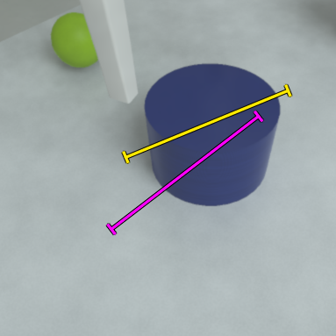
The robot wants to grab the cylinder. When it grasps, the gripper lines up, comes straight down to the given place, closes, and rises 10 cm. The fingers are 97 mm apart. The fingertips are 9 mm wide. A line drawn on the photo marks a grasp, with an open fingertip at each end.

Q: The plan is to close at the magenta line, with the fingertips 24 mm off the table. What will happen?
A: A finger hits the cylinder on the way in.
